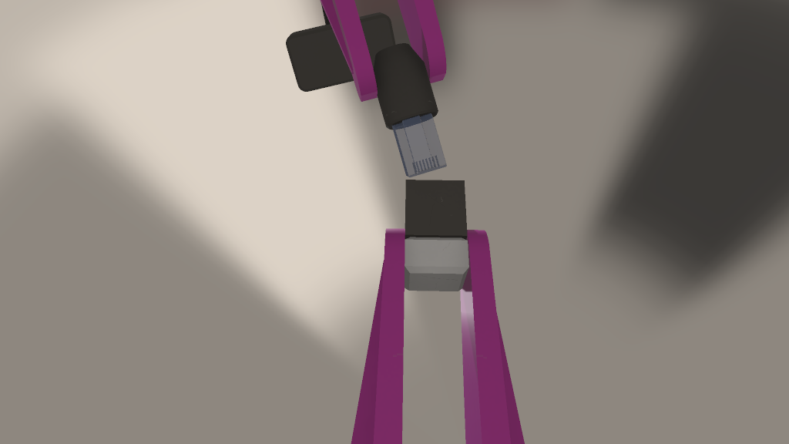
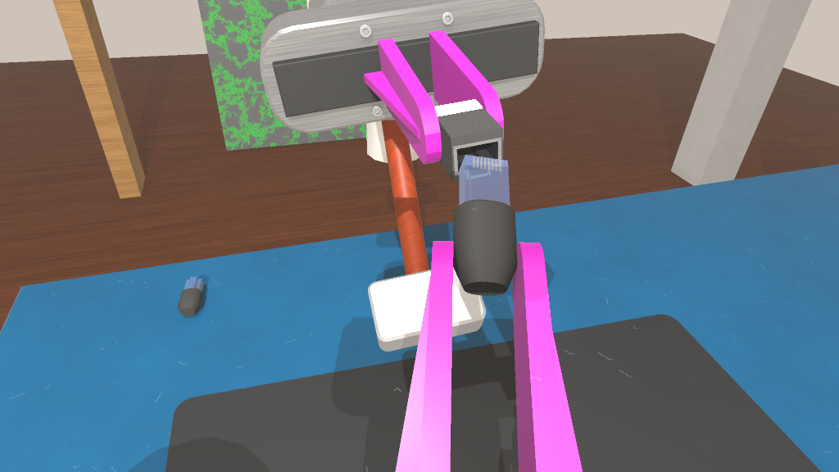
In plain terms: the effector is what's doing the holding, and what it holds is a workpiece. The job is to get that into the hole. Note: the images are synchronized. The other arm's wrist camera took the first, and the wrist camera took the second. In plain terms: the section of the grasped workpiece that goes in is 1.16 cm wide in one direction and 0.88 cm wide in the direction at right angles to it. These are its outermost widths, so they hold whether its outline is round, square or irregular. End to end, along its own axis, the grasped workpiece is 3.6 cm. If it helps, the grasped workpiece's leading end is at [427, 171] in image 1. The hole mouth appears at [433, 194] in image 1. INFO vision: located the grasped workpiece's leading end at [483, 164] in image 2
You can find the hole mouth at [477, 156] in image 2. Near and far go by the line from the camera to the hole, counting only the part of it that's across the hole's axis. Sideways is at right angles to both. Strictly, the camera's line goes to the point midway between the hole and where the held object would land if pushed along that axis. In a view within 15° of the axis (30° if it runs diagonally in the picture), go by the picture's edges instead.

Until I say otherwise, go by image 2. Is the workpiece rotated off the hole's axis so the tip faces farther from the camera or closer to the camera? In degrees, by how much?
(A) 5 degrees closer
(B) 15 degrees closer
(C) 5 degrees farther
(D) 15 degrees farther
B

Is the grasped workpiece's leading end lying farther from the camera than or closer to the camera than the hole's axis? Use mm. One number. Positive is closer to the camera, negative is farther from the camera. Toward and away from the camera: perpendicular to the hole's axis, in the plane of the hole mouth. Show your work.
Image 2: tip at [483, 164], hole at [477, 156]
Image 1: tip at [427, 171], hole at [433, 194]
Let g be the gap along the axis, d the offset away from image 2's camera, and s the offset to the right in image 2
s ≈ -0.1 mm
In image 2 it looks 2.5 mm out along the axis: 0.53 g + 0.85 d = 2.5
In image 1 it looks 6.7 mm out along the axis: 0.85 g + 0.43 d - 0.3 s = 6.7
Solving: g = 9.3 mm, d = -2.9 mm
=> 2.9

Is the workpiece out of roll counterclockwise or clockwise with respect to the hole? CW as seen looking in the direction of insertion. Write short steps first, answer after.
Across its tip, its midline runs from [462, 161] to [504, 167]
Matched to the hole, that would run from [461, 164] to [505, 164]
So it's rolled about 12° clockwise
=> Clockwise

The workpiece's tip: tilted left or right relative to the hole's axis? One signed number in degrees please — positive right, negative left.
28
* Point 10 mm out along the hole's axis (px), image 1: [432, 164]
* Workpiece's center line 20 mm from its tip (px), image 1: [407, 104]
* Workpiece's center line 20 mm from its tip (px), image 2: [484, 229]
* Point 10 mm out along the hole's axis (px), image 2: [489, 172]
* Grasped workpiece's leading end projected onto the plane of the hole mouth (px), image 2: [472, 149]
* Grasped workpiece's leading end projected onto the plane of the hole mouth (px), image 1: [427, 199]

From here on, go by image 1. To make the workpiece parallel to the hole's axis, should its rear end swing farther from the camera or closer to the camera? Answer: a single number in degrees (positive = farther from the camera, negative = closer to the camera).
28

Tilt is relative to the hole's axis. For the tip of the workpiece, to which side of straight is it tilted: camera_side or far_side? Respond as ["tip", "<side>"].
["tip", "far_side"]
